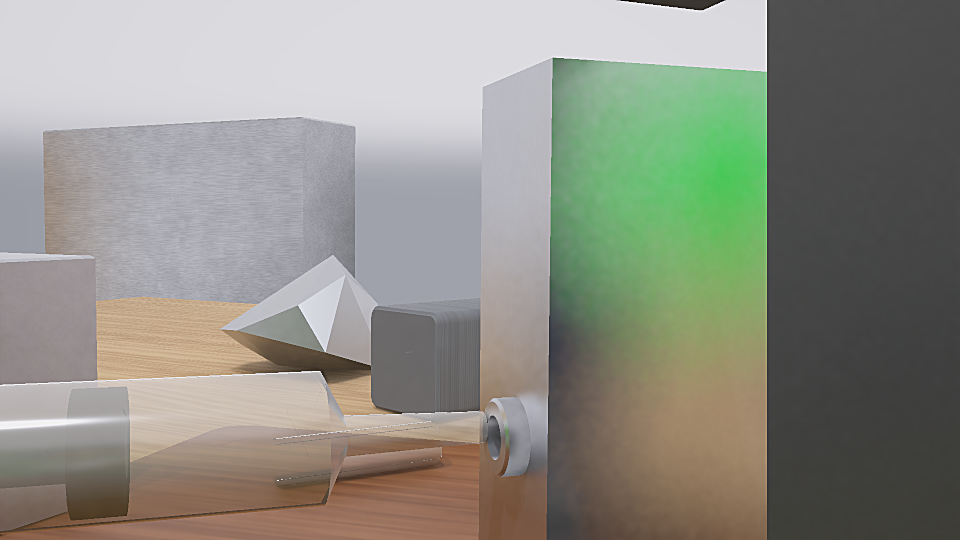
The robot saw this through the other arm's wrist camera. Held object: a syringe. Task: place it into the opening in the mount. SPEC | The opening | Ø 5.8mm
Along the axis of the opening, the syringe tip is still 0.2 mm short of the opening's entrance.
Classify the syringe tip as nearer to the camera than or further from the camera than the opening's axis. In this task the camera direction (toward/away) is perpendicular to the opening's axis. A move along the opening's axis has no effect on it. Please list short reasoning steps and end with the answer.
Leading end at x=482, y=427, opening at x=493, y=437
Gap along the axis ≈ 0.2 mm
Pushed straight in, it lands at x=483, y=426
Its miss has a component of 9.2 px further from the camera
Scale that way ≈ 2.3 px/mm
Offset = 9.2 / 2.3 = 4.0 mm
=> further
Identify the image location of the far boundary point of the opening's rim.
x=487, y=437
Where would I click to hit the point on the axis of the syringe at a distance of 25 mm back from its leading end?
x=297, y=439
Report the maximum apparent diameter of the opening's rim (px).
44
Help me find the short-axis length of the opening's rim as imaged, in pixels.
14
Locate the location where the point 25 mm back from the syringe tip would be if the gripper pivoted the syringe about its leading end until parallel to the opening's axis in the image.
x=297, y=439
